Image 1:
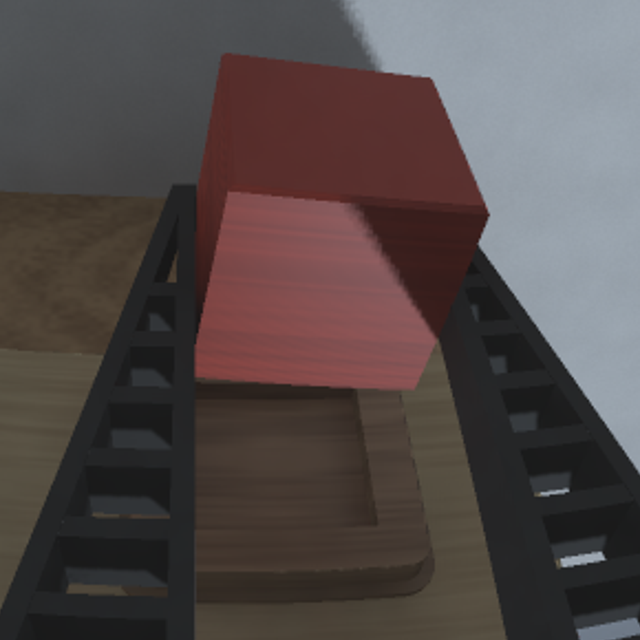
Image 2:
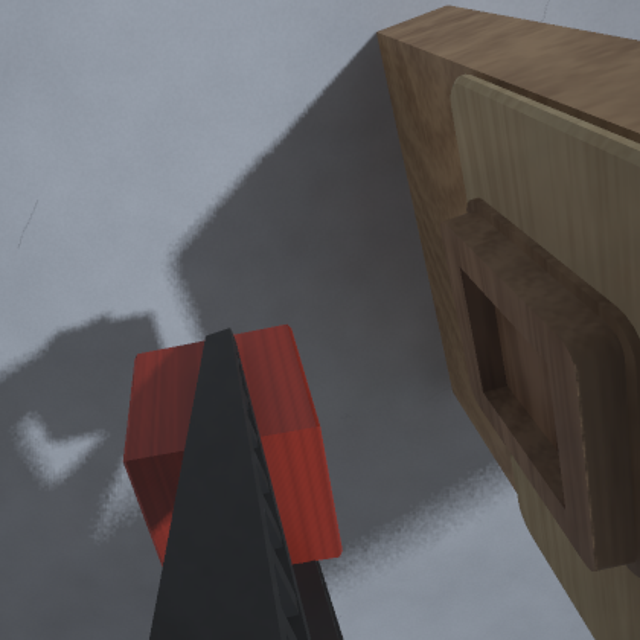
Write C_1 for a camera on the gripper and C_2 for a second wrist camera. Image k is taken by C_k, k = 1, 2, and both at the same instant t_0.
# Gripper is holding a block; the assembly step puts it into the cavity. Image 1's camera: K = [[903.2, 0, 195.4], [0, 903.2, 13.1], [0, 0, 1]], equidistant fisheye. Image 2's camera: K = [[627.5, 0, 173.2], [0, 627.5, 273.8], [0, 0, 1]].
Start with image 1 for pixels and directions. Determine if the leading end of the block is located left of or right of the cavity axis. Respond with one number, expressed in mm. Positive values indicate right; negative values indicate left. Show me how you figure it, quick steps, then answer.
Leading end at (294, 308), cavity at (274, 451)
Gap along the axis ≈ 31.5 mm
Pushed straight in, it lands at (273, 450)
Its miss has a component of 1.4 px left
Scale that way ≈ 6.62 px/mm
Offset = 1.4 / 6.62 = 0.2 mm
So: -0.2
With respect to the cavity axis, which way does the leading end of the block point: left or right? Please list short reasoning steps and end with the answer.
Leading end at (294, 308)
20 mm back along its center line: (329, 186)
If it were straight, that would be at (309, 186)
The difference has a component of 19.5 px right
At about 8.68 px/mm, that's 19.5 / 8.68 = 2.2 mm
Its rear end leans asin(2.2 / 20) = 6° that way, so its leading end points left
So: Left
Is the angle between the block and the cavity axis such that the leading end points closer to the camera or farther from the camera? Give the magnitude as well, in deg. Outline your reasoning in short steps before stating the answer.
Leading end at (294, 308)
20 mm back along its center line: (329, 186)
If it were straight, that would be at (309, 186)
The difference has a component of 2.9 px farther from the camera
At about 5.24 px/mm, that's 2.9 / 5.24 = 0.6 mm
Its rear end leans asin(0.6 / 20) = 2° that way, so its leading end points closer to the camera
So: Closer, 2 deg
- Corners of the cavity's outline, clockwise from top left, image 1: (182, 381), (355, 381), (378, 525), (179, 529)
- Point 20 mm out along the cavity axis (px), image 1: (287, 368)
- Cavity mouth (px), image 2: (509, 380)
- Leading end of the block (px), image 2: (315, 433)
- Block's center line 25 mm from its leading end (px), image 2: (170, 459)
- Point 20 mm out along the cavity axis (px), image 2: (384, 415)
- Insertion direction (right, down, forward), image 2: [0.94, -0.31, -0.16]
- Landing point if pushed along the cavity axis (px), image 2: (508, 380)
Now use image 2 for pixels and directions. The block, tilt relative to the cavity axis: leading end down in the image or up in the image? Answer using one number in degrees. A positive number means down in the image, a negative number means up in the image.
+5
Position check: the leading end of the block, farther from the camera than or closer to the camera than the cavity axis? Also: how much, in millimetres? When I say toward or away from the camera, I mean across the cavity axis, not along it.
Farther, 0.4 mm
